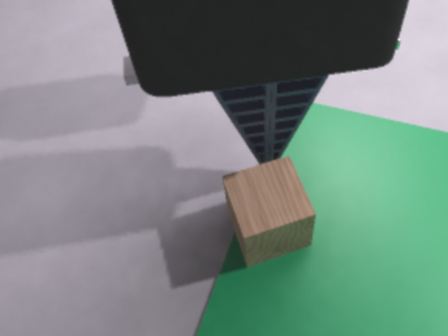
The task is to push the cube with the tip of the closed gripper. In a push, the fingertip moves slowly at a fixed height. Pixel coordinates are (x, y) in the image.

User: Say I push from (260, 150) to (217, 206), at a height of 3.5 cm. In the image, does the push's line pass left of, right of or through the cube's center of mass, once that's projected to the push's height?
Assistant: Left of it

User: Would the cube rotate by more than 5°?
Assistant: Yes.
